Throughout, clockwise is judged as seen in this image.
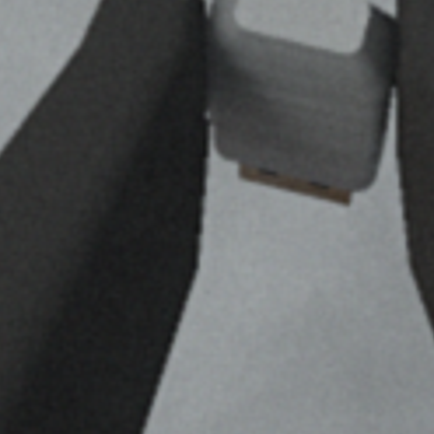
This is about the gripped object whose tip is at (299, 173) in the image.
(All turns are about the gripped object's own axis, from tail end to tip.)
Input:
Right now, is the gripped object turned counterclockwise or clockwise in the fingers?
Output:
Clockwise
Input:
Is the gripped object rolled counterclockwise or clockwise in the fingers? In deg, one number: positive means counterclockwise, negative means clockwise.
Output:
-15
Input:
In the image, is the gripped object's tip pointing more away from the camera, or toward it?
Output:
Away
